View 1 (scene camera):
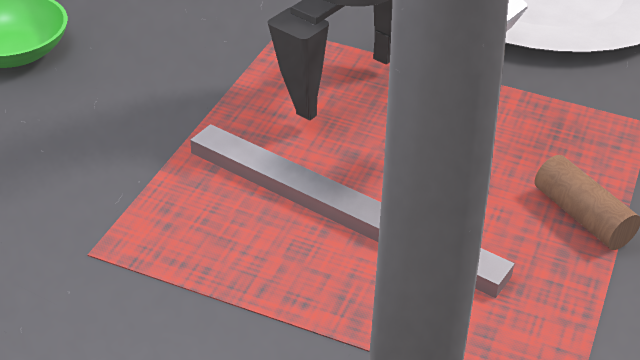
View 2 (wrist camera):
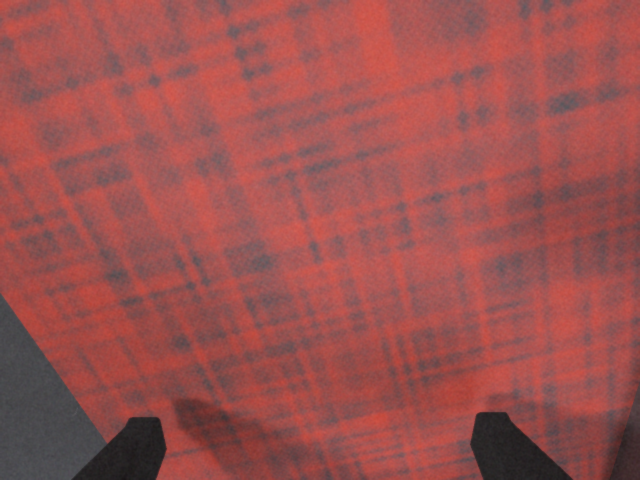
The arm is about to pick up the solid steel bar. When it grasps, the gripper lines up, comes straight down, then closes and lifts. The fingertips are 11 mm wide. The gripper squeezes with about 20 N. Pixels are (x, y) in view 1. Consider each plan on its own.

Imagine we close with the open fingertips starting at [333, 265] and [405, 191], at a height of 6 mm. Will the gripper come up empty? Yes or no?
No

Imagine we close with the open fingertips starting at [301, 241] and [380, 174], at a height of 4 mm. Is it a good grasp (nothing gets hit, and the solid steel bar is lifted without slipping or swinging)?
Yes.

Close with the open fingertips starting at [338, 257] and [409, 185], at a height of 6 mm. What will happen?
It's held firmly, and lifts cleanly.

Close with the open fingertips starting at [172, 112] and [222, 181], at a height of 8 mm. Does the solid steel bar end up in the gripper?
No

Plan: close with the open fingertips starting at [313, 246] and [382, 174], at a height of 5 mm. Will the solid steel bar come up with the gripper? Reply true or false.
true

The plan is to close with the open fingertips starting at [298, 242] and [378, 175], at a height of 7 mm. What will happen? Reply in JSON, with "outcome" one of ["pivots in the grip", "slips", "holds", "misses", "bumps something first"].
{"outcome": "holds"}

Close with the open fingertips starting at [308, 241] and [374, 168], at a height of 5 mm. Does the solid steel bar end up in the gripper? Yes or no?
Yes
